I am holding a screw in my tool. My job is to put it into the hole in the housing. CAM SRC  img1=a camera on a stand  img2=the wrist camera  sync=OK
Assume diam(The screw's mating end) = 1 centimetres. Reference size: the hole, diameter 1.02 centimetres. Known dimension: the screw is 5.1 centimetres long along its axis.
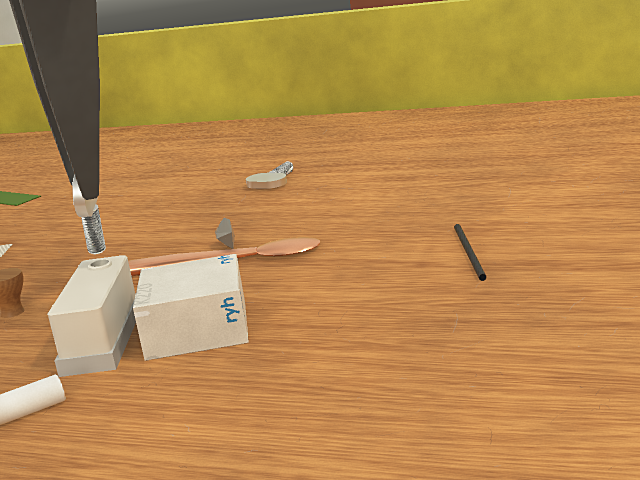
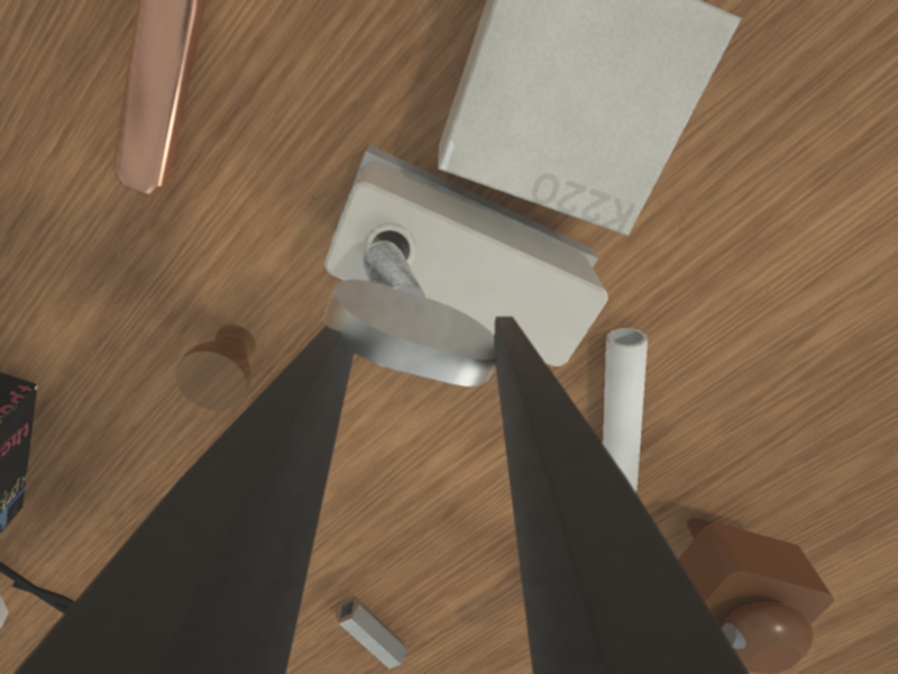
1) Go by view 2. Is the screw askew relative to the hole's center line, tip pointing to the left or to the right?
Left

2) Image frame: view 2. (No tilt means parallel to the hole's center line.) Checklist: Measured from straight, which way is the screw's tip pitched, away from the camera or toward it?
The tip is pitched 3.9° away from the camera.

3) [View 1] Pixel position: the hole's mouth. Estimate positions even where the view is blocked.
(99, 263)

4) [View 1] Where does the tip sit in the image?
(96, 249)

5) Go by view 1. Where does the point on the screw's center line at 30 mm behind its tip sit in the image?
(88, 202)

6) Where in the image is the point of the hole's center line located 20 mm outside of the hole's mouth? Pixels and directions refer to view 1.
(91, 229)

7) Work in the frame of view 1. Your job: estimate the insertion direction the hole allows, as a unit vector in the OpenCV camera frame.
[0.13, 0.93, 0.33]

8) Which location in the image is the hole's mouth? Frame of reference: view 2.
(390, 249)

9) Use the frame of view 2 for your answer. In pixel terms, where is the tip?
(382, 259)

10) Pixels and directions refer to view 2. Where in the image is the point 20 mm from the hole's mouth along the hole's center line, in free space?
(383, 280)

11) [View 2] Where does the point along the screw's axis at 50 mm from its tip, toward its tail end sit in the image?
(429, 362)

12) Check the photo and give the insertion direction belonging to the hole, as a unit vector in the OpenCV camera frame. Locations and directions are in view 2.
[0.00, -0.49, 0.87]

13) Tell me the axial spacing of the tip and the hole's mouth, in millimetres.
7.6 mm

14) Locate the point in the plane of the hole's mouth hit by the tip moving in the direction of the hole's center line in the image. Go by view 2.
(385, 248)

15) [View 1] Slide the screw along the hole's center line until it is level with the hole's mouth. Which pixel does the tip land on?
(99, 262)
